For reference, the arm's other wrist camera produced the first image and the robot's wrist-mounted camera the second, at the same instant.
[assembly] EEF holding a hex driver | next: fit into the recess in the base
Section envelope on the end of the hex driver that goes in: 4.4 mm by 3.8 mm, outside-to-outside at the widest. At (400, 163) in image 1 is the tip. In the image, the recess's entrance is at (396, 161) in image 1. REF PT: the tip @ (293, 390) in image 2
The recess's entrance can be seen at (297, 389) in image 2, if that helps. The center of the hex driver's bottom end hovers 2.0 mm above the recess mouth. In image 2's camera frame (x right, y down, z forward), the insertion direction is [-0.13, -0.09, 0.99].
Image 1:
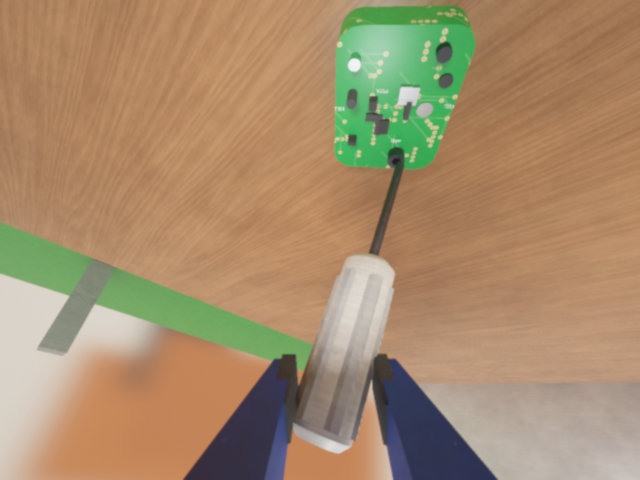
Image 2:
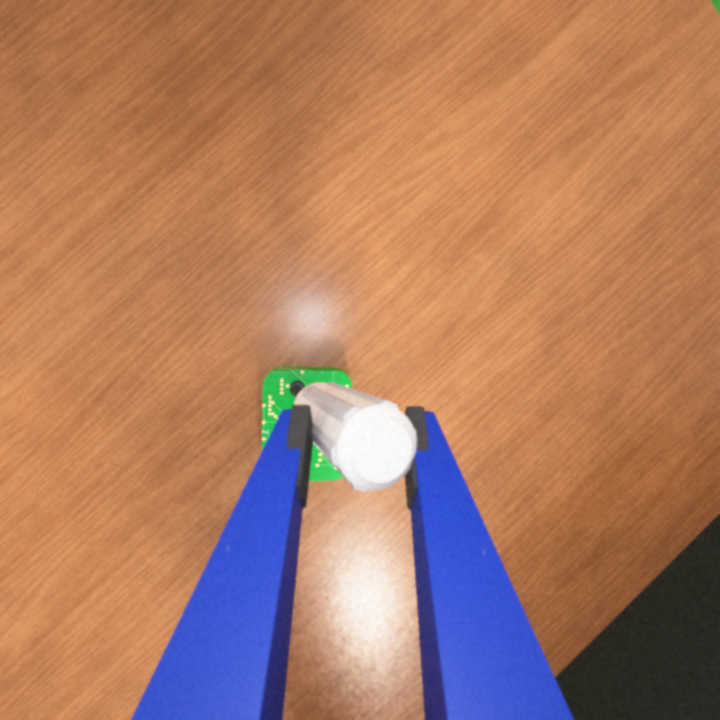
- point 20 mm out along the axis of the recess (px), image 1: (396, 189)
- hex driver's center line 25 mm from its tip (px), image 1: (389, 201)
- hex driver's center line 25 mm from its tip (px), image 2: (301, 396)
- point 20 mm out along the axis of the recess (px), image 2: (295, 396)
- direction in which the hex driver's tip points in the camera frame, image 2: [-0.34, -0.01, 0.94]
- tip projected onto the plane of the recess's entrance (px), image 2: (293, 390)
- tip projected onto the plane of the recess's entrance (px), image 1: (400, 161)
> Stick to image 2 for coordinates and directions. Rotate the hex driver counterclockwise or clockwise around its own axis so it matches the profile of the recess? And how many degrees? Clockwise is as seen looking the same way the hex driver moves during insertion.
Can't tell exactly from this view: probably between 9 degrees clockwise and 22 degrees counterclockwise. A closer look or another angle would help.
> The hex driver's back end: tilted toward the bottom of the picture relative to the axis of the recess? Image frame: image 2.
no
